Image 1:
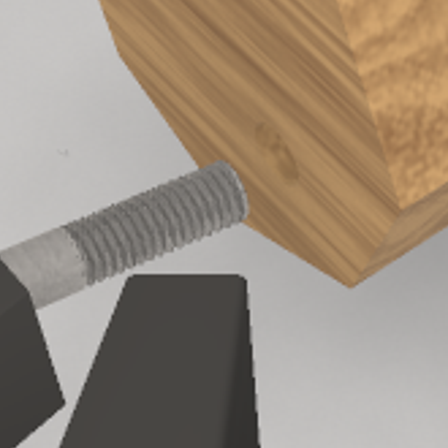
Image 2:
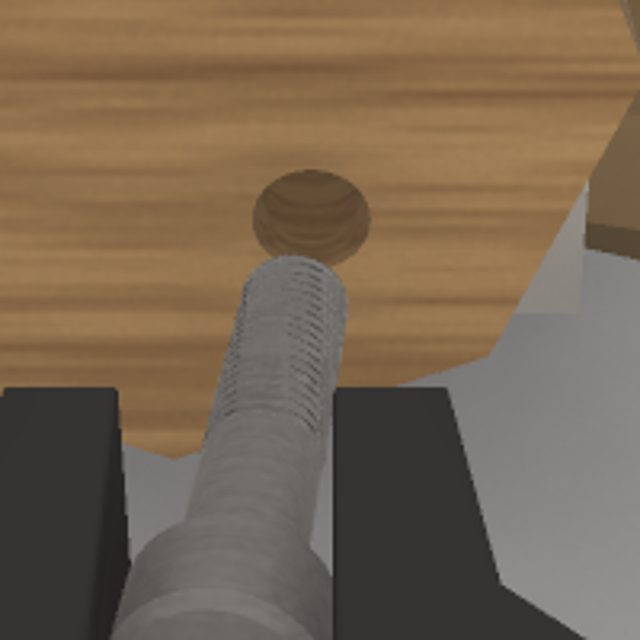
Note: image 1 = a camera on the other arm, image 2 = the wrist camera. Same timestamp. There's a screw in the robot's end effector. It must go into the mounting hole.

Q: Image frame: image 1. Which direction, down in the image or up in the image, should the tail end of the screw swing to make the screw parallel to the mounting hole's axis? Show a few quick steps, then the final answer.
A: Leading end at (232,189)
20 mm back along its center line: (81,253)
If it were straight, that would be at (90,275)
The difference has a component of 23.3 px up in the image
At about 8.73 px/mm, that's 23.3 / 8.73 = 2.7 mm
Its tail end leans asin(2.7 / 20) = 8° that way, so its leading end points down in the image
=> Down

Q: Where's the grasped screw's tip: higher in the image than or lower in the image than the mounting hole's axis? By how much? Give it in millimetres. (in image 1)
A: Lower, 0.9 mm

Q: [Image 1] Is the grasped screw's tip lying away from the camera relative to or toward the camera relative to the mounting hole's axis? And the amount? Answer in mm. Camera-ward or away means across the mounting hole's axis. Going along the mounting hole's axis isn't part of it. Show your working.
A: Image 1: leading end at (232,189), mounting hole at (276,154)
Image 2: leading end at (295,300), mounting hole at (311,220)
Let g be the gap along the axis, d the offset away from image 1's camera, and s the offset downward in image 1
s ≈ 0.9 mm
In image 1 it looks 6.6 mm out along the axis: 0.94 g + 0.35 d = 6.6
In image 2 it looks -1.1 mm across the axis (right is positive): -0.57 d + 0.82 s = -1.1
Solving: g = 5.8 mm, d = 3.2 mm
=> Away, 3.2 mm

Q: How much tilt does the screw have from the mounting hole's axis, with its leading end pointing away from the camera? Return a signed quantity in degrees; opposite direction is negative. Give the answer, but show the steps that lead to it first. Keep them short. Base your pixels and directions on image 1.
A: If it were straight, the screw would be seen about 71° from end-on
It's seen about 69° from end-on
Its tail end leans 71 - 69 = 2° toward the camera, so its leading end points away from the camera
=> 2
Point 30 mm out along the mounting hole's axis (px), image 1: (61,283)
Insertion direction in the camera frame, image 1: [0.76, -0.46, 0.45]
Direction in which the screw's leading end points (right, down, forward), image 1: [0.81, -0.34, 0.48]
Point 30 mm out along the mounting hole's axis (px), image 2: (308,481)
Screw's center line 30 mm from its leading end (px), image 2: (245,540)
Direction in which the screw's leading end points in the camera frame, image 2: [0.09, -0.42, 0.90]
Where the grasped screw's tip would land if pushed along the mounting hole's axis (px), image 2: (296,256)
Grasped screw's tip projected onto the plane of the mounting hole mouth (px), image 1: (272,166)
